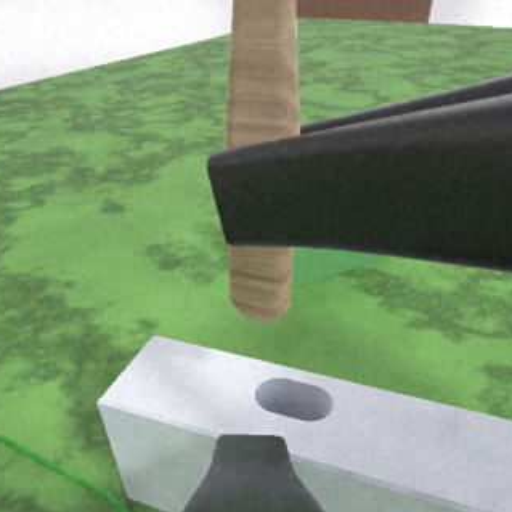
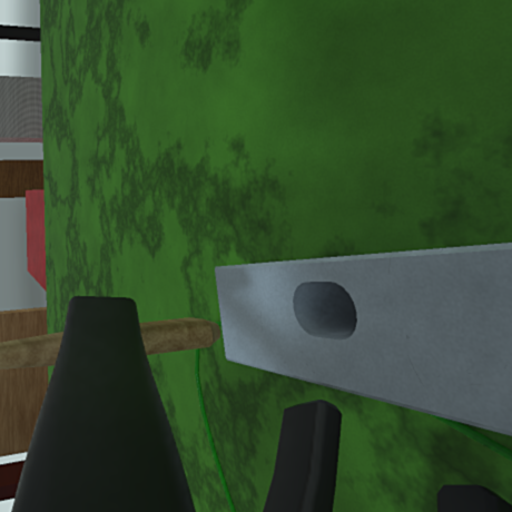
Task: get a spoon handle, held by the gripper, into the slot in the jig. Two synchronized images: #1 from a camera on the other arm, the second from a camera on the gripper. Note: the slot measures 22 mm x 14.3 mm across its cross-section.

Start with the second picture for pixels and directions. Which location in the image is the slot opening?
(322, 309)
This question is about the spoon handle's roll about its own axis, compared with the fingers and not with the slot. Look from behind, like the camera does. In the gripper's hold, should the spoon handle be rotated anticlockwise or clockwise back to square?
It should be rotated clockwise by 21.1 degrees.
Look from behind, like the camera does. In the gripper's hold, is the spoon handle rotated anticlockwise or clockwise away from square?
It's rotated anticlockwise by 21.1 degrees.
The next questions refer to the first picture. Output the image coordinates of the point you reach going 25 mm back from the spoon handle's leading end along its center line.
(260, 213)
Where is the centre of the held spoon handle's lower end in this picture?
(259, 316)
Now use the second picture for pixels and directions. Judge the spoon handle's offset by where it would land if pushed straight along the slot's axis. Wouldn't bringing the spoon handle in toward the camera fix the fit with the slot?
Yes
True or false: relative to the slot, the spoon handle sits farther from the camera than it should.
True
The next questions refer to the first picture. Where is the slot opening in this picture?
(293, 398)
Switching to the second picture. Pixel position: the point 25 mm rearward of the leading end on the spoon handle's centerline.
(121, 340)
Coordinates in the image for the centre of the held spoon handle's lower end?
(211, 330)
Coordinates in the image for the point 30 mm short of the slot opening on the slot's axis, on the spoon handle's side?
(220, 321)
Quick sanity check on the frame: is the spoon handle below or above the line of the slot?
Below
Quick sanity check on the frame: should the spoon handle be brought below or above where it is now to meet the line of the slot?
Above
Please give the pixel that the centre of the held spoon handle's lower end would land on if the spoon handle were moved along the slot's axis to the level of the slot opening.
(299, 319)
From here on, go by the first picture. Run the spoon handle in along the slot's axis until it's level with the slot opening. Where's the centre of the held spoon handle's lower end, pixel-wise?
(258, 397)
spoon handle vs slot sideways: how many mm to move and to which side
10 mm, right
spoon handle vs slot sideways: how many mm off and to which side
10 mm, left
